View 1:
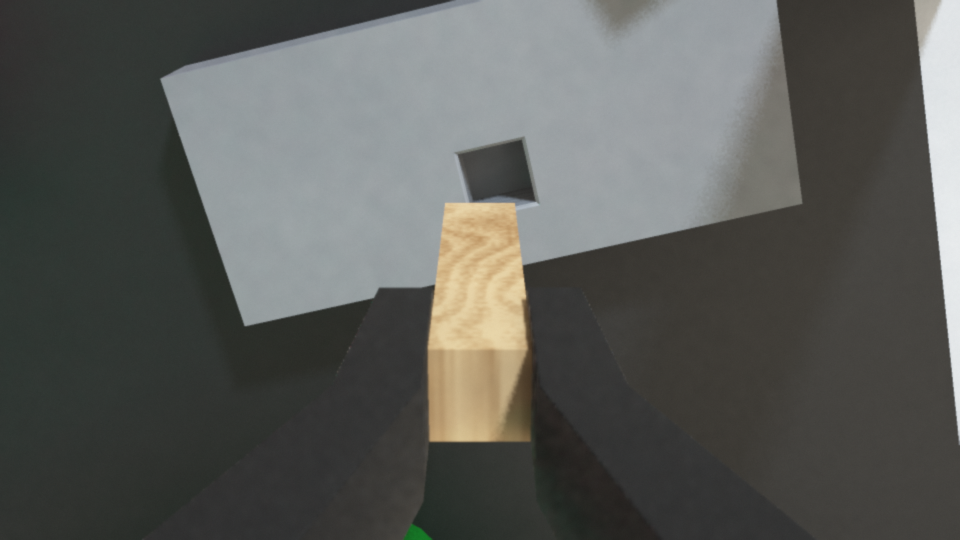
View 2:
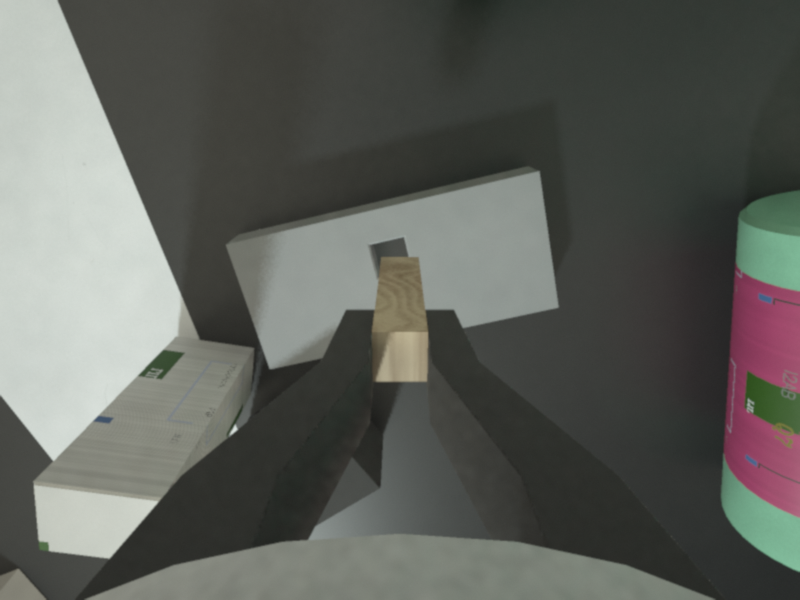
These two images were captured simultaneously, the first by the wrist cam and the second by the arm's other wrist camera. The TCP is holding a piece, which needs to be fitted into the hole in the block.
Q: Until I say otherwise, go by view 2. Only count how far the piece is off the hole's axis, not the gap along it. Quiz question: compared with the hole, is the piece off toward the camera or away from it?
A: Toward it
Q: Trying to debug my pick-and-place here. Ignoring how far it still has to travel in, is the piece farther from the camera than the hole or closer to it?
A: Closer
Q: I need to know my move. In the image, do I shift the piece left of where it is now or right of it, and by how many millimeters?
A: Left of it, 3 mm
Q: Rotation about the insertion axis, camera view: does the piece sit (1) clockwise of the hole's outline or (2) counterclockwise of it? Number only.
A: 1
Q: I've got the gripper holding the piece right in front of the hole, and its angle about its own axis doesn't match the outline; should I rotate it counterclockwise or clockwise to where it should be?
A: Rotate it 13° counterclockwise.
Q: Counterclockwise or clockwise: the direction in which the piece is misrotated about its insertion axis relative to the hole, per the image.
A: clockwise
